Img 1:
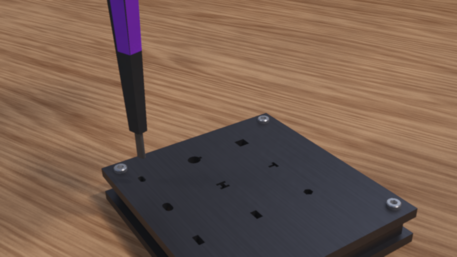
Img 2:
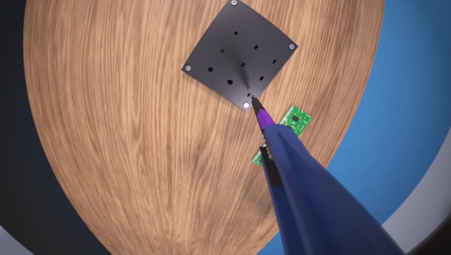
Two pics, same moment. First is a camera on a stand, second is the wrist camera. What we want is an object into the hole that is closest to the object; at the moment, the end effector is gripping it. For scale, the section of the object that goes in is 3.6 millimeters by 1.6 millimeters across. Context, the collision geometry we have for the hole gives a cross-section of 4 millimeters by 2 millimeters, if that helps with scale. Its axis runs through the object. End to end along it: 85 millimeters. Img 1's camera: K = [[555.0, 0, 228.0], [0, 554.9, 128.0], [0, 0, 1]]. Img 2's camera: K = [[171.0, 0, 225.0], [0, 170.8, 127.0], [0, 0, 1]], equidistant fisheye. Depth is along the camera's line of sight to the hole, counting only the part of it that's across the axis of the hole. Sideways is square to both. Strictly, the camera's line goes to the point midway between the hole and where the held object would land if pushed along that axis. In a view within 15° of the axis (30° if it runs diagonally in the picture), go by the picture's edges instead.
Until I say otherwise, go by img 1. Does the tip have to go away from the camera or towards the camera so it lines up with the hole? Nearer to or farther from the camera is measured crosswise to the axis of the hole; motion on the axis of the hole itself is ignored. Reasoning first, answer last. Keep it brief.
Img 1: tip at (141, 156), hole at (141, 178)
Img 2: tip at (252, 96), hole at (248, 95)
Let g be the gap along the axis, d the offset away from img 1's camera, and s the offset to the right in img 1
s ≈ 0.9 mm
In img 1 it looks 7.7 mm out along the axis: 0.83 g + 0.55 d = 7.7
In img 2 it looks 2.3 mm across the axis (right is positive): -0.99 d - 0.11 s = 2.3
Solving: g = 10.9 mm, d = -2.4 mm
So: away
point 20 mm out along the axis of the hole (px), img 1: (135, 131)
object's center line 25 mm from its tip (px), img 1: (133, 92)
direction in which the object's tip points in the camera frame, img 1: [0.03, 0.87, 0.49]
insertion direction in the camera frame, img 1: [0.03, 0.87, 0.49]
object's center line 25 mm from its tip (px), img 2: (257, 106)
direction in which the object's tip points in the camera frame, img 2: [-0.02, -0.48, 0.88]
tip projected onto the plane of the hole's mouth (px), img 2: (250, 93)
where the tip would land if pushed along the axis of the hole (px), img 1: (144, 182)

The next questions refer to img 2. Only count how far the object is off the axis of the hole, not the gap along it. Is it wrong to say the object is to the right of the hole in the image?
No

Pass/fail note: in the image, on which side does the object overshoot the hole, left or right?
Right
